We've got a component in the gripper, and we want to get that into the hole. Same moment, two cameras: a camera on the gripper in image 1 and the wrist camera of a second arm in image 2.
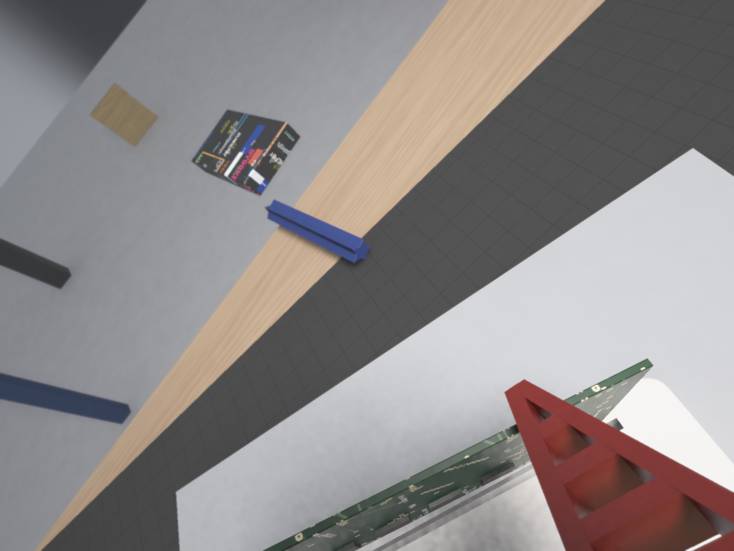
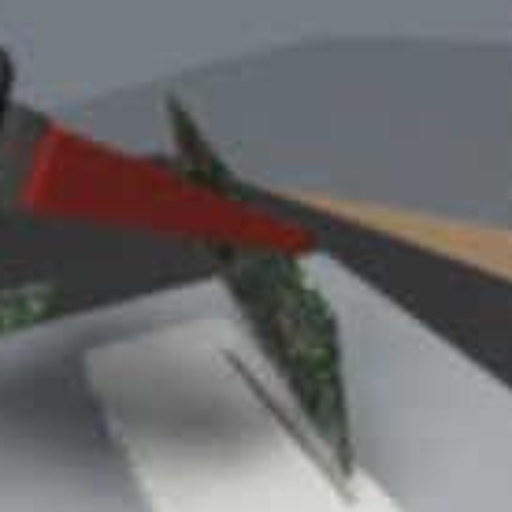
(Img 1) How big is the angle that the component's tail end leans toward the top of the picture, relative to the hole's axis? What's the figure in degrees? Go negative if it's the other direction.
5
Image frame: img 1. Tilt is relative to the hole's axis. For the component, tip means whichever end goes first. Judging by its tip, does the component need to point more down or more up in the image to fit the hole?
up
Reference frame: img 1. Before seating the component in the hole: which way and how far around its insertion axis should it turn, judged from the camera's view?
clockwise 2°
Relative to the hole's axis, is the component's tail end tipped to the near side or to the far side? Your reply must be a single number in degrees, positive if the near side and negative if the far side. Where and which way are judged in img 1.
20
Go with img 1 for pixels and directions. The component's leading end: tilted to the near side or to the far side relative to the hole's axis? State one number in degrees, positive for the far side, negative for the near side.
20
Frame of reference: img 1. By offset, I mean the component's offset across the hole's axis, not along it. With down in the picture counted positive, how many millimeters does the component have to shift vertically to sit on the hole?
-2 mm
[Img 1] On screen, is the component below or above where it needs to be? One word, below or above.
below
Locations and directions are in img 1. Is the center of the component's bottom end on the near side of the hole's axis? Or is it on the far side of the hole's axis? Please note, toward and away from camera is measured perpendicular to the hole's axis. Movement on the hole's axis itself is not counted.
far side
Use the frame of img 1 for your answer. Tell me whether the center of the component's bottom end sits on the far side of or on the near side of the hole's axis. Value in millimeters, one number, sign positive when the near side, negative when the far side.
-3
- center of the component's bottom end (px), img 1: [437, 505]
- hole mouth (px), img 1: [471, 503]
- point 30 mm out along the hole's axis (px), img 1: [428, 495]
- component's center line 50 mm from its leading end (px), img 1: [420, 476]
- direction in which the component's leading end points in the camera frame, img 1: [0.19, 0.51, 0.84]
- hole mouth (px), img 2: [279, 414]
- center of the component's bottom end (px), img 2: [264, 346]
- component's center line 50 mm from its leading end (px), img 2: [238, 188]
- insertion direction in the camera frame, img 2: [0.11, 0.89, 0.45]
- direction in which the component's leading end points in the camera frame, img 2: [0.07, 0.67, 0.74]
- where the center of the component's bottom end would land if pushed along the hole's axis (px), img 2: [273, 410]
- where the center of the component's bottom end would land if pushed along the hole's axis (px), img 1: [462, 509]
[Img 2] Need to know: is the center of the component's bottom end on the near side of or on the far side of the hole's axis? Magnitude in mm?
far side, 3 mm
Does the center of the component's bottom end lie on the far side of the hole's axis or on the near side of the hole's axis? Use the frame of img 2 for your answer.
far side
